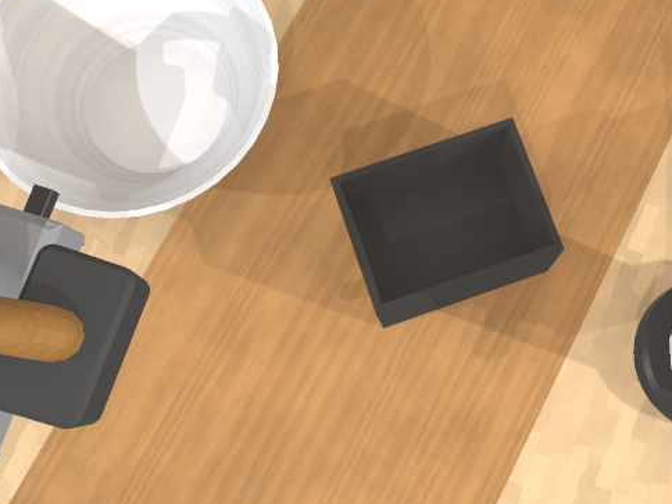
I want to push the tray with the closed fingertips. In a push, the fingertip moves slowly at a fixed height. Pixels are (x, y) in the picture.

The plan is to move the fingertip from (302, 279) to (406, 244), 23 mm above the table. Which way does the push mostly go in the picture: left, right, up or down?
right

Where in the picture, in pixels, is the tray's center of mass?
(445, 230)

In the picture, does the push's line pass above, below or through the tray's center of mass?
Through it

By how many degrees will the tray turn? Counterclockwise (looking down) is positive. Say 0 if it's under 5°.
0
